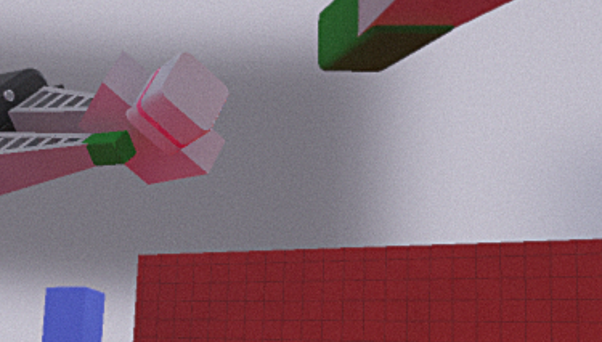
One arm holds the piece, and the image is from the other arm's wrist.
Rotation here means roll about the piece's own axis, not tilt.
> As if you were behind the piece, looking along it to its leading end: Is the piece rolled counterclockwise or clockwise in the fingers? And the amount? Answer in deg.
clockwise, 16°
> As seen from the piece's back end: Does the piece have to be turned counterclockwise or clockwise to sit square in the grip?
counterclockwise
